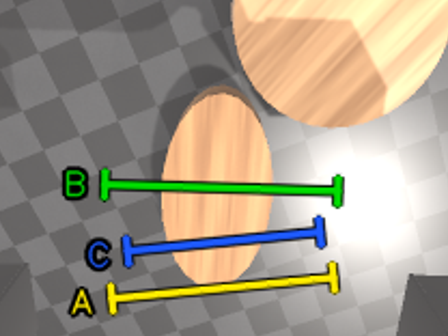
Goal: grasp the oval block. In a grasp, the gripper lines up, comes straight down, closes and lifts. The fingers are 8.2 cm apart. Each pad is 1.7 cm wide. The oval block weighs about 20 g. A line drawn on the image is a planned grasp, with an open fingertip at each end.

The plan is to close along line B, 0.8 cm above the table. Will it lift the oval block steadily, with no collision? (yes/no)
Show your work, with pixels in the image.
Open fingertips: (104, 184) and (337, 191)
Way in: clear.
The fingers overlap it by 0.8 cm from their tips.
Width at the pads: 3.6 cm
Once gripped, the pads press on it head-on.
Weight: about 20 g
Center of mass: (217, 190), 0.1 cm horizontally from the middle of where it's gripped
The pads can hold that.
Answer: yes
